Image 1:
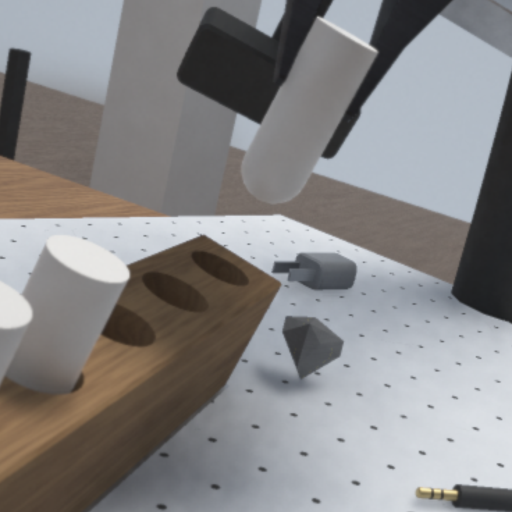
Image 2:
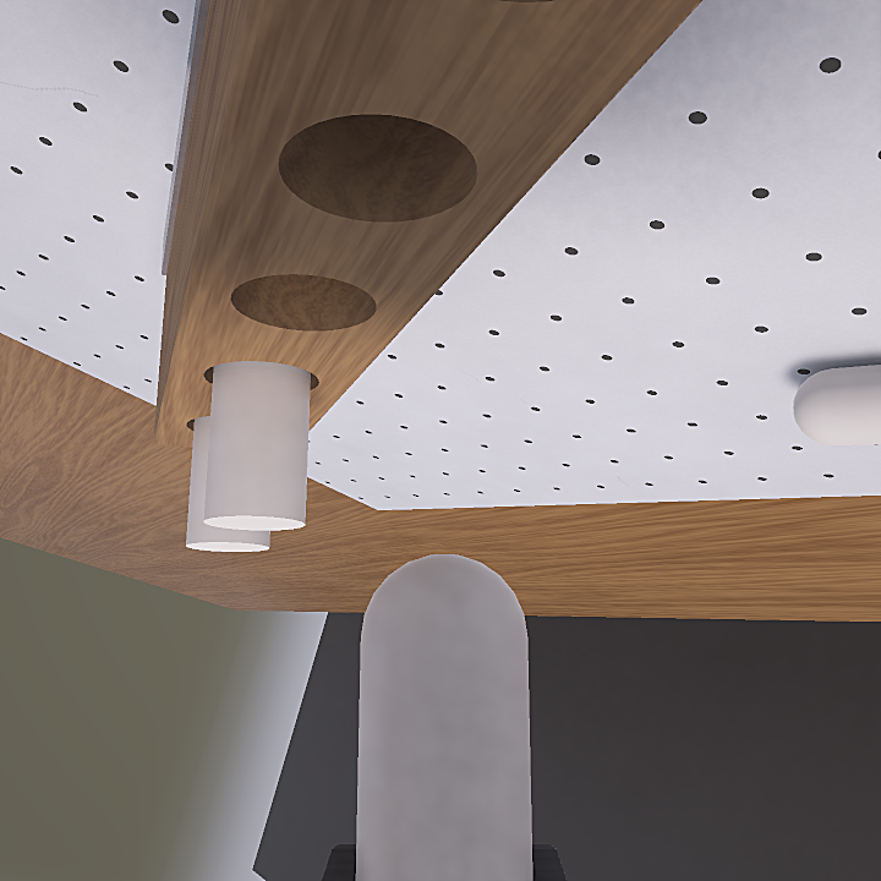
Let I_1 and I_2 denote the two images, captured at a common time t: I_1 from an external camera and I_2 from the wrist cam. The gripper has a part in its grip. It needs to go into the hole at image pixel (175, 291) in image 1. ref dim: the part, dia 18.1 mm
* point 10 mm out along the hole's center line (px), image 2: (377,259)
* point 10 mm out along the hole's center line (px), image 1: (190,263)
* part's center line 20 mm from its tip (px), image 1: (293,134)
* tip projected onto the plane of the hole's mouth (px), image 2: (444,225)
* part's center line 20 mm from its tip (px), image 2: (444,745)
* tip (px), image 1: (259,198)
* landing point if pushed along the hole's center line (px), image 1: (195,317)
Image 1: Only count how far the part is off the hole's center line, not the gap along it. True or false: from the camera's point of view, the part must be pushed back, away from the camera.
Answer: True
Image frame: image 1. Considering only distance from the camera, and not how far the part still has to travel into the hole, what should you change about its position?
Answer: Move it farther from the camera
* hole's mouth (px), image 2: (378,174)
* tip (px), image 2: (444,555)
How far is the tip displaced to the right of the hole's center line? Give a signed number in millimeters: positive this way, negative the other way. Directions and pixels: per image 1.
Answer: 8.5
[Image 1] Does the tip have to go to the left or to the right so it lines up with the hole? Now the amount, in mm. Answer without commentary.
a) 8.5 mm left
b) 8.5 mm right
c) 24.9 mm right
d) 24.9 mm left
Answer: a
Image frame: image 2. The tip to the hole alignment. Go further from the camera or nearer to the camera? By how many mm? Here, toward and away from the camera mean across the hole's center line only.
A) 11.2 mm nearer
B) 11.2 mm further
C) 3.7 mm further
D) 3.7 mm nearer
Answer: A
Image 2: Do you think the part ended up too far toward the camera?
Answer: No
